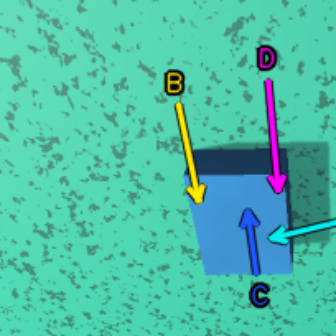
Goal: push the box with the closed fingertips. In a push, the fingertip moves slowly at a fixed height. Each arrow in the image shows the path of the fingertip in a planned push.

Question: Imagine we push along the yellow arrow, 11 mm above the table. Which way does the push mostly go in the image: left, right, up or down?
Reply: down

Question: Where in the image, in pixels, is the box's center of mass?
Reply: (244, 213)

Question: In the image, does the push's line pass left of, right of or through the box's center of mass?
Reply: Left of it

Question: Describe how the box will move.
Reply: It slides, and turns counterclockwise by about 30° (seen from above).
